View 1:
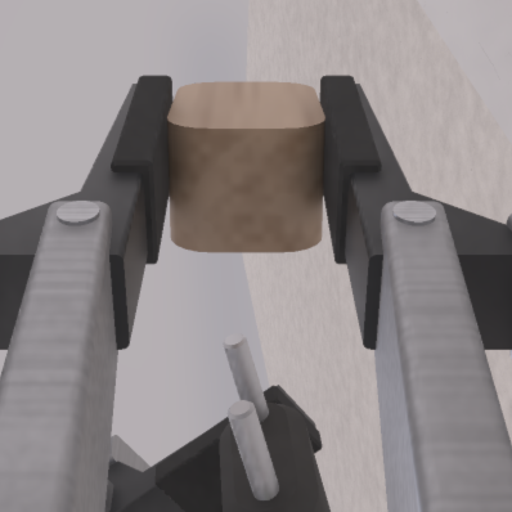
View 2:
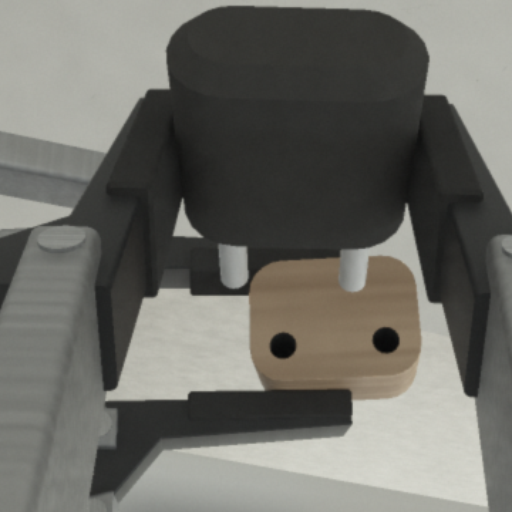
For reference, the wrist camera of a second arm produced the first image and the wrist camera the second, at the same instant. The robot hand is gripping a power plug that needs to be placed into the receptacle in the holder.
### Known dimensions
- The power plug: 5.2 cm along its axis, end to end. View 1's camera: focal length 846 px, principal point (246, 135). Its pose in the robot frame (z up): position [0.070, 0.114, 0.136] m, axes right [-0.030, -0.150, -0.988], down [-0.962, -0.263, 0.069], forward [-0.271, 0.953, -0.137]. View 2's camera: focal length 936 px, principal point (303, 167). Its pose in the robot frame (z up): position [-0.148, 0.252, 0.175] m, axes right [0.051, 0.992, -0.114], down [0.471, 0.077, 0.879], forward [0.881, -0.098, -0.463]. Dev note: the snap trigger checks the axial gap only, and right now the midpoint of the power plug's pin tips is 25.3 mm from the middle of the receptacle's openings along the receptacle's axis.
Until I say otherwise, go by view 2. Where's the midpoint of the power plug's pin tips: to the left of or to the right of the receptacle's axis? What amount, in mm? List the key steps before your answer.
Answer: Tip at (293, 280), receptacle at (334, 342)
Gap along the axis ≈ 25.3 mm
Pushed straight in, it lands at (301, 326)
Its miss has a component of 29.8 px to the left
Scale that way ≈ 5.4 px/mm
Offset = 29.8 / 5.4 = 5.5 mm
Answer: Left, 5.5 mm
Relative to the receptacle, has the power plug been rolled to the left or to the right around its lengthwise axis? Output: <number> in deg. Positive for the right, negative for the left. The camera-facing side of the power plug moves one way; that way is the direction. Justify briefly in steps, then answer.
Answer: Across its tip, its midline runs from (221, 278) to (364, 282)
Matched to the receptacle, that would run from (221, 281) to (364, 279)
So it's rolled about 3° to the left
Answer: -3
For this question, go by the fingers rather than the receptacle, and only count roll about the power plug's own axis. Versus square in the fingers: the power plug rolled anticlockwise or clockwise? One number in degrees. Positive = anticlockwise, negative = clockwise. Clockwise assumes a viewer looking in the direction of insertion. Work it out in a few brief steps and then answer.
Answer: Across its tip, its midline runs from (221, 278) to (364, 282)
Square in the fingers, that would run from (221, 279) to (364, 282)
So it's rolled about 1° clockwise
Answer: -1
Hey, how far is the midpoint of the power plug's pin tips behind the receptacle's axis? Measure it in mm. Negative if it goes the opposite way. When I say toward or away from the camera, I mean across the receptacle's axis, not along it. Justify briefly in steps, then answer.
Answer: View 2: tip at (293, 280), receptacle at (334, 342)
View 1: tip at (236, 371), receptacle at (215, 214)
Let g be the gap along the axis, d the offset away from view 2's camera, and s the offset to the right in view 2
s ≈ -5.5 mm
In view 2 it looks 10.4 mm out along the axis: 0.27 g + 0.96 d + 0.06 s = 10.4
In view 1 it looks 25.8 mm out along the axis: 0.94 g + 0.05 d - 0.35 s = 25.8
Solving: g = 25.2 mm, d = 4.1 mm
Answer: 4.1
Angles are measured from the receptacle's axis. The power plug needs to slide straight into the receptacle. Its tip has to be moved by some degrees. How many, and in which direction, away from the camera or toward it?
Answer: 14 degrees, away from the camera.
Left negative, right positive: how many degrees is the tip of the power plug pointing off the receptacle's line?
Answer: -6°
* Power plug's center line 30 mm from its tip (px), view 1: (279, 509)
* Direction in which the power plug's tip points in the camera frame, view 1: [-0.25, -0.91, -0.34]
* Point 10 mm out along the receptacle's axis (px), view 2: (333, 327)
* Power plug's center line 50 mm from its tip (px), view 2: (297, 48)
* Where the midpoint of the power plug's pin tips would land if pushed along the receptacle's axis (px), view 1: (236, 228)
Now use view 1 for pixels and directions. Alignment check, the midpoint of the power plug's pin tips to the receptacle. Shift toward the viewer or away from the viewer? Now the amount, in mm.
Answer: Away, 6.0 mm
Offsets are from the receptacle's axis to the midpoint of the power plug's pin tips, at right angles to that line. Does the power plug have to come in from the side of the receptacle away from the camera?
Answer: No
